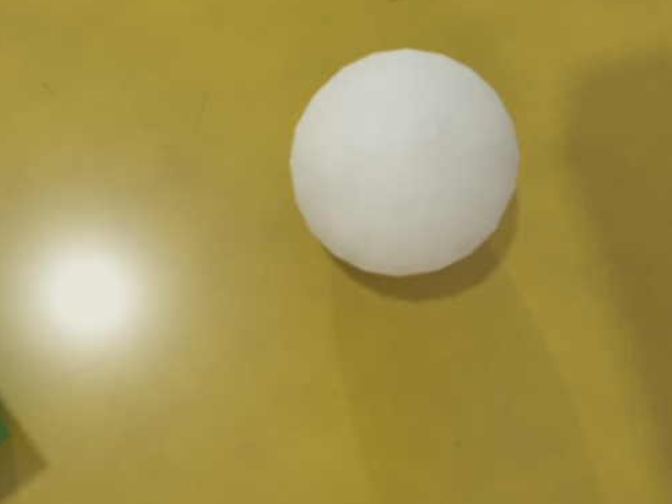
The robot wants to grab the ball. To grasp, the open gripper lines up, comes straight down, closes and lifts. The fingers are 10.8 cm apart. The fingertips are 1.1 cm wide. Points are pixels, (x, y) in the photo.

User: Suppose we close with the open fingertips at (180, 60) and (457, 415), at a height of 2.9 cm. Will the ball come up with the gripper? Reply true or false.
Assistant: false
